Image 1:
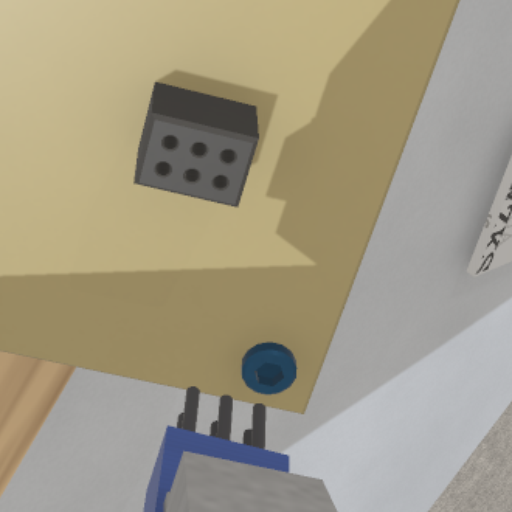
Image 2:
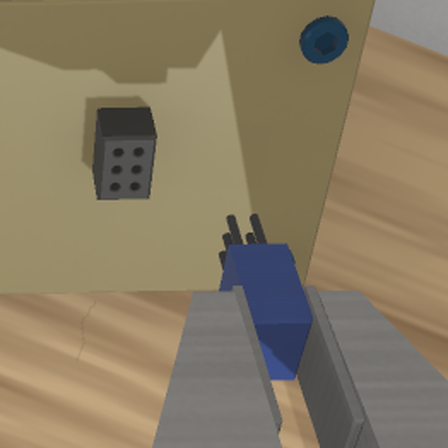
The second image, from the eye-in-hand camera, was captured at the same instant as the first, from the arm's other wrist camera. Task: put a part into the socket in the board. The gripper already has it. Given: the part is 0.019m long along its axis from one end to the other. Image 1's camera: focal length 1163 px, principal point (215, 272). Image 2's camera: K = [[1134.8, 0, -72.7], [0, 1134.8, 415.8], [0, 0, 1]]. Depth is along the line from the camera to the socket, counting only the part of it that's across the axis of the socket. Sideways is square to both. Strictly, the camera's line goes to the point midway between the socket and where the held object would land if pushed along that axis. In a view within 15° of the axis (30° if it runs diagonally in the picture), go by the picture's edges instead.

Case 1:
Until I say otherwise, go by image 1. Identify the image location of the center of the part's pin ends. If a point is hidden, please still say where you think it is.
(221, 413)

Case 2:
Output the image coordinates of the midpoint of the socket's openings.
(195, 163)

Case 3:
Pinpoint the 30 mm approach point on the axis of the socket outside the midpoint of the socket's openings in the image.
(190, 366)

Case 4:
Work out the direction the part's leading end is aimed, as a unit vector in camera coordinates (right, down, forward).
[0.06, -0.51, 0.86]

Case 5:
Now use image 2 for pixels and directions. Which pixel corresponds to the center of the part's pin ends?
(238, 236)

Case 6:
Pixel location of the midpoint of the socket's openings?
(126, 170)

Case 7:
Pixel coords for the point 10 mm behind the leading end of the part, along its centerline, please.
(256, 295)

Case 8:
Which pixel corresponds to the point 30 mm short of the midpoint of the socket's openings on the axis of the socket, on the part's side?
(157, 320)

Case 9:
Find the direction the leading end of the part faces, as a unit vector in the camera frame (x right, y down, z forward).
[-0.01, -0.74, 0.68]

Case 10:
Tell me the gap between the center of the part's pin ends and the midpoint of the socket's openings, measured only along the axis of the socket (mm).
21

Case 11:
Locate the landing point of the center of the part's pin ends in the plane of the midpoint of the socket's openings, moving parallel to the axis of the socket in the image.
(207, 136)

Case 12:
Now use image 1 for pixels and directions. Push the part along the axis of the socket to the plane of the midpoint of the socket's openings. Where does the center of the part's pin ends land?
(219, 268)

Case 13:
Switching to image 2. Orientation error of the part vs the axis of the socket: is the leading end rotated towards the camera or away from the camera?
Towards

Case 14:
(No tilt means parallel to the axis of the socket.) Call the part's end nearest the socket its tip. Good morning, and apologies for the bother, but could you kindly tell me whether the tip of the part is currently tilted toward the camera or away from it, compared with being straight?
Toward

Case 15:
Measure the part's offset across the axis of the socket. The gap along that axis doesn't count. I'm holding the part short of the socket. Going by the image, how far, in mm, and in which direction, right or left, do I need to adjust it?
11 mm, left

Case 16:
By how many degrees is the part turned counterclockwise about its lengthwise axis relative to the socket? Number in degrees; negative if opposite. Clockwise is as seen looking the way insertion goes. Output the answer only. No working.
-1

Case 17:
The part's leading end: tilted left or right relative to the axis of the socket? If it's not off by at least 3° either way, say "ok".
ok

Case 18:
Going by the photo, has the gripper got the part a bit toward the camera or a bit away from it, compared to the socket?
A bit toward the camera, 1 mm.

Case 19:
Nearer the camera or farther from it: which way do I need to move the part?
Farther from it.

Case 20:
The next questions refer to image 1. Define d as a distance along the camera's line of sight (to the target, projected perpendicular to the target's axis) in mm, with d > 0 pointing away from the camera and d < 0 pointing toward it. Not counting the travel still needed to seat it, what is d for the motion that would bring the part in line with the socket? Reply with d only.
-10

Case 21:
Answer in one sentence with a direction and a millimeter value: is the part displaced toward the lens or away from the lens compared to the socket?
It is displaced 10 mm away from the lens.
